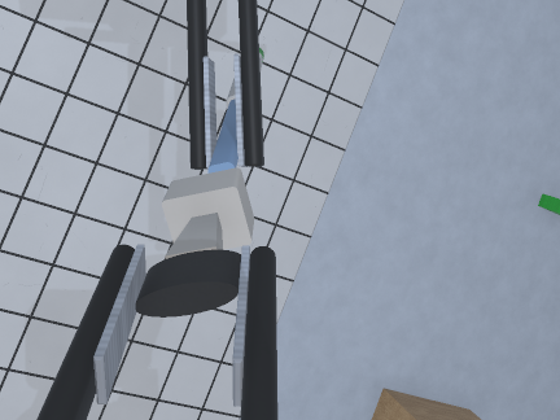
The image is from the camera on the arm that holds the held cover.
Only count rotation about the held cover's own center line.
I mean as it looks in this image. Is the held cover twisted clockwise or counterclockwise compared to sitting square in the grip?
Counterclockwise

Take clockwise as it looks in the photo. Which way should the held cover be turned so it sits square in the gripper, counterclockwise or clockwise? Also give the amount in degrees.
14° clockwise

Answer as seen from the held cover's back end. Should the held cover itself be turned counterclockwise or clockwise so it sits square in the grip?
Clockwise
